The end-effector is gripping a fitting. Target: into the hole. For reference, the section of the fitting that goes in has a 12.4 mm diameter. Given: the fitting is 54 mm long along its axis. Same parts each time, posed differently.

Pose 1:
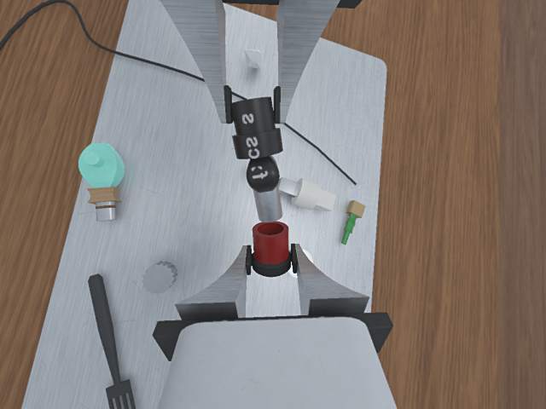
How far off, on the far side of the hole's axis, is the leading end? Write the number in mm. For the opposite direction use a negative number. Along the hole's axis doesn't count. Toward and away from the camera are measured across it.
-5.1

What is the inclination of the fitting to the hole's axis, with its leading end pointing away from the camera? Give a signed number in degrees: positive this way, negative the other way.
0
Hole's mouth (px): (270, 228)
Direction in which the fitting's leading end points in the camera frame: [0.15, 0.92, 0.36]

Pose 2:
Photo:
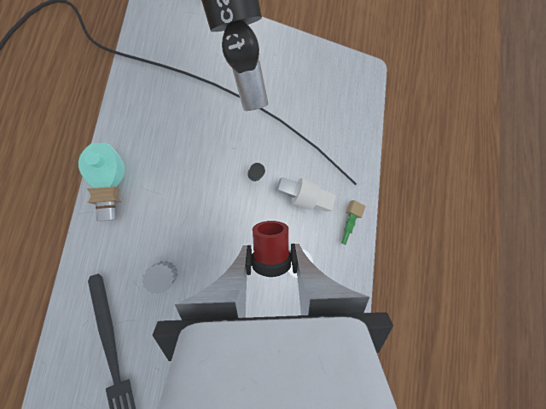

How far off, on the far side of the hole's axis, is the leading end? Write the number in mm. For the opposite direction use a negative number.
9.2

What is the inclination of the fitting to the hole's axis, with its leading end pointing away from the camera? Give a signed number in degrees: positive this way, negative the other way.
11
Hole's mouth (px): (270, 228)
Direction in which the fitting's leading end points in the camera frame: [0.21, 0.82, 0.54]

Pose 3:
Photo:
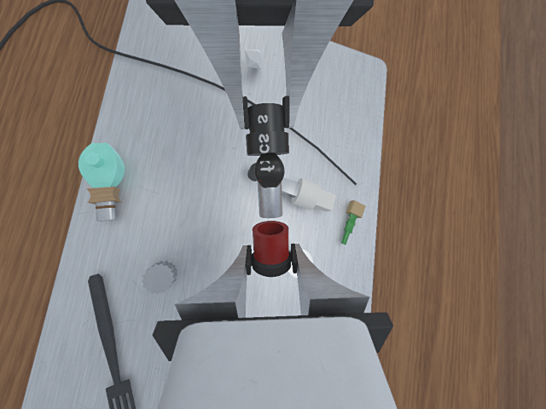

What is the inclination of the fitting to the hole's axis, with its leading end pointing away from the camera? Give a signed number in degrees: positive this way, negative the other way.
-13
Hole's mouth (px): (270, 228)
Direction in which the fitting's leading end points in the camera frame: [0.05, 0.99, 0.15]
